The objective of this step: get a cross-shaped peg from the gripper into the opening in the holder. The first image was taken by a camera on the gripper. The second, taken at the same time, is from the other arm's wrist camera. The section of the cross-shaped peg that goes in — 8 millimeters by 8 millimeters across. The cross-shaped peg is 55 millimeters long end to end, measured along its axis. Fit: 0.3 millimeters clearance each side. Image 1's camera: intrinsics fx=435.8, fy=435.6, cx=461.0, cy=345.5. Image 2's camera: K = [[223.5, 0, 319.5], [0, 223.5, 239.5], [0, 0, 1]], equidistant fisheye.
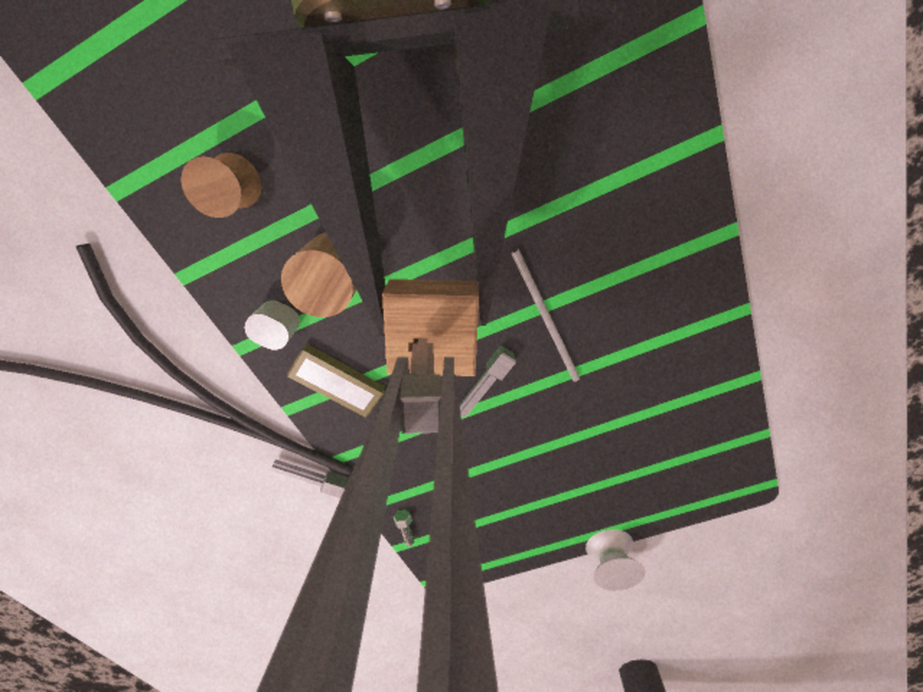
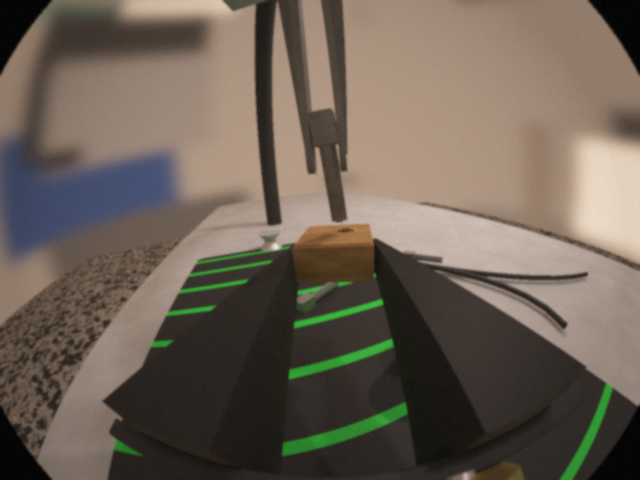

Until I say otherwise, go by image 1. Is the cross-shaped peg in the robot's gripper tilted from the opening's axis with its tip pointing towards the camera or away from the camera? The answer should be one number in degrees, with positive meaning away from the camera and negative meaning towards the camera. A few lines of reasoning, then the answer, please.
Tip at (423, 348)
50 mm back along its center line: (421, 407)
If it were straight, that would be at (409, 427)
The difference has a component of 19.6 px towards the camera
At about 2.84 px/mm, that's 19.6 / 2.84 = 6.9 mm
Its tail end leans asin(6.9 / 50) = 8° that way, so its tip points away from the camera
Final answer: 8
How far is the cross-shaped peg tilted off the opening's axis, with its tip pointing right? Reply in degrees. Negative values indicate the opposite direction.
-3
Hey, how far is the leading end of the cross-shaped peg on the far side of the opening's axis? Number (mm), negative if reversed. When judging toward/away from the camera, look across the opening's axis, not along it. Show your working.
Image 1: tip at (423, 348), opening at (418, 347)
Image 2: tip at (339, 219), opening at (345, 230)
Let g be the gap along the axis, d the offset away from image 1's camera, and s the offset to the right in image 1
s ≈ 1.8 mm
In image 1 it looks -0.1 mm out along the axis: 0.46 g + 0.89 d - 0.01 s = -0.1
In image 2 it looks 5.7 mm out along the axis: 0.96 g + 0.27 d + 0.07 s = 5.7
Solving: g = 6.8 mm, d = -3.6 mm
Final answer: -3.6
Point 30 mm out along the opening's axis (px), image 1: (411, 386)
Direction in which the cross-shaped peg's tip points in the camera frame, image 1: [-0.07, -0.34, 0.94]
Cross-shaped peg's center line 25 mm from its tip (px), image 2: (332, 172)
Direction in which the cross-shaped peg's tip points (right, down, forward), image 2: [0.18, 0.89, 0.42]
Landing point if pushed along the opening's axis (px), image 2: (340, 232)
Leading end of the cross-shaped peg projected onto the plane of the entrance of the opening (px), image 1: (424, 340)
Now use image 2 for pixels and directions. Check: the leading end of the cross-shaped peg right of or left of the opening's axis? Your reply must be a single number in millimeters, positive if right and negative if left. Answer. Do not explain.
-2.7
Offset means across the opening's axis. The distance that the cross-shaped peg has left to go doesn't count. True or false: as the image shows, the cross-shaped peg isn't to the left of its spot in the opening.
False
